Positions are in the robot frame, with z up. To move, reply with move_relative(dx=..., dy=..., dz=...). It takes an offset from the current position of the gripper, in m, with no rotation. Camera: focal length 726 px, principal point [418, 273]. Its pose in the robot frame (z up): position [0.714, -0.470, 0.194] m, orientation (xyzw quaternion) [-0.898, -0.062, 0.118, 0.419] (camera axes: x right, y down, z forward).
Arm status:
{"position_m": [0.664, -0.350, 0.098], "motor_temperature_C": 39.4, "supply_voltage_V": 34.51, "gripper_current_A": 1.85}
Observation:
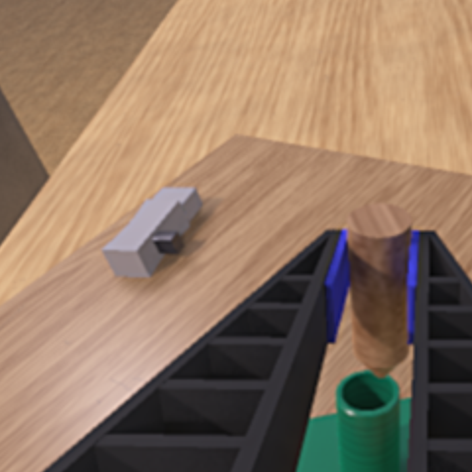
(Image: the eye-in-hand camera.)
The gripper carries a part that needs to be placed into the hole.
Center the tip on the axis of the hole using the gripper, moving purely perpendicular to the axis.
move_relative(dx=-0.005, dy=0.004, dz=0.000)
